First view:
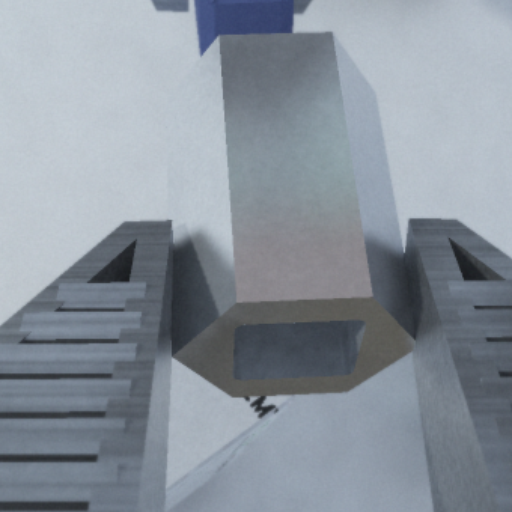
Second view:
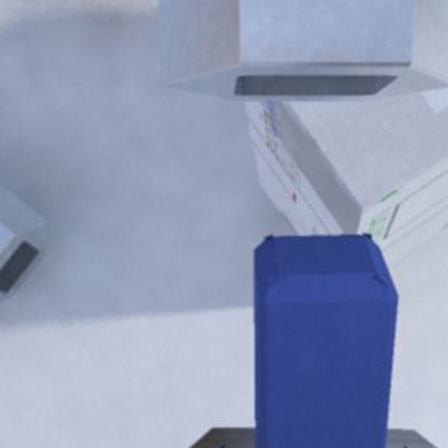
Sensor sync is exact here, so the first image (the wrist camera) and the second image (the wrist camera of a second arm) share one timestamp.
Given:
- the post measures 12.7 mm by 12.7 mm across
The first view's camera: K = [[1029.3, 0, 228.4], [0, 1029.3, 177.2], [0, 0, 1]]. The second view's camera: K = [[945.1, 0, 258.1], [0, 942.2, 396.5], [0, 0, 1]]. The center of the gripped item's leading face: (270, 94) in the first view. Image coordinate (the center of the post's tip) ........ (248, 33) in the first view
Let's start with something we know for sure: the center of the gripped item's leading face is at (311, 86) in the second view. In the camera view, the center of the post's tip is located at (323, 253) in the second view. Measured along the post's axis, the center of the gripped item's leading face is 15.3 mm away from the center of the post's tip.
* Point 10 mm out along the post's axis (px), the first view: (255, 67)
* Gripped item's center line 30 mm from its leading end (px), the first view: (293, 313)
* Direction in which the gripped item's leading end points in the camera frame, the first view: [-0.05, -0.82, 0.57]
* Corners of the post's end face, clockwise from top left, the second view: (264, 233), (370, 230), (387, 276), (271, 279)
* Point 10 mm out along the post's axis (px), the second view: (327, 149)
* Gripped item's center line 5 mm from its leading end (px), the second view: (311, 25)
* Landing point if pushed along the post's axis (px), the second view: (306, 249)
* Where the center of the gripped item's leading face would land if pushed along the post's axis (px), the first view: (258, 40)
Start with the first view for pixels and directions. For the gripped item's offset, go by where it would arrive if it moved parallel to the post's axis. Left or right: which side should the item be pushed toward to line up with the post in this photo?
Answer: left
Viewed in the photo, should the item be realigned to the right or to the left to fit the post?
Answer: Left
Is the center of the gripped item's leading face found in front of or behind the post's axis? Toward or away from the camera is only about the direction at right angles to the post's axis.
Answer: Behind
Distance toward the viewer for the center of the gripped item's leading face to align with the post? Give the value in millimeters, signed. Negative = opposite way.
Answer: 1.3
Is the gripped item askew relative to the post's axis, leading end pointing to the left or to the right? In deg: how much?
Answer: Right, 5°
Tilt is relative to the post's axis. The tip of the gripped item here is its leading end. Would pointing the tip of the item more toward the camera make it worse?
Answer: Yes
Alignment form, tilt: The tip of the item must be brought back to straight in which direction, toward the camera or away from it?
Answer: The tip must be brought back 21° away from the camera.
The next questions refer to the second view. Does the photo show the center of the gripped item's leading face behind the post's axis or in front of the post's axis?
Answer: Behind
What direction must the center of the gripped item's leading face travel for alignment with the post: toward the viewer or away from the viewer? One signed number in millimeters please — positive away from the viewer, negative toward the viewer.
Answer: -0.9
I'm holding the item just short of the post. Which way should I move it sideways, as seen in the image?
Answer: Right.
